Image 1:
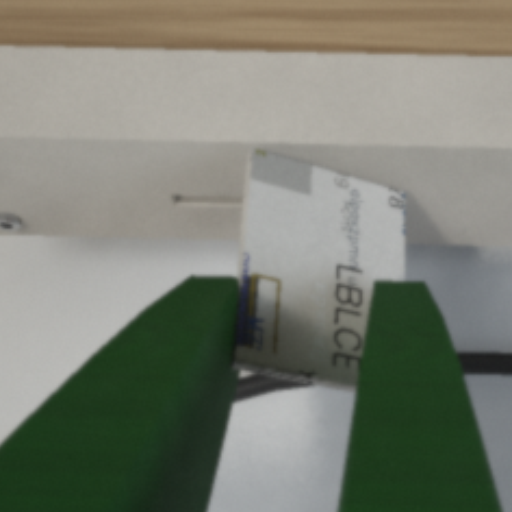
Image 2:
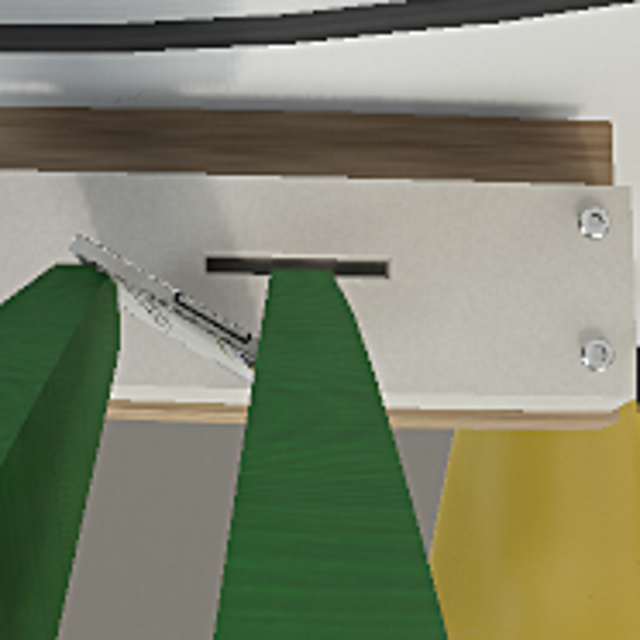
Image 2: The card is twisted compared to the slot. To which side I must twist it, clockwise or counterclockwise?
Counterclockwise
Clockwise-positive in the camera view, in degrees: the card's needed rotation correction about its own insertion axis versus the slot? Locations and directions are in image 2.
-29°
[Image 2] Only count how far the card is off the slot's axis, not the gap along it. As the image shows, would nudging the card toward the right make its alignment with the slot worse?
No
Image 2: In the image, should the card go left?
No
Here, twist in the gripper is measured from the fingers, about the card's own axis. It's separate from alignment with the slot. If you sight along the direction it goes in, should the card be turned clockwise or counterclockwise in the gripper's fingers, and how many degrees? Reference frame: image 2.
Counterclockwise, 29 degrees
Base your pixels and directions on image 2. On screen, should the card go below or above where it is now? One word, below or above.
above
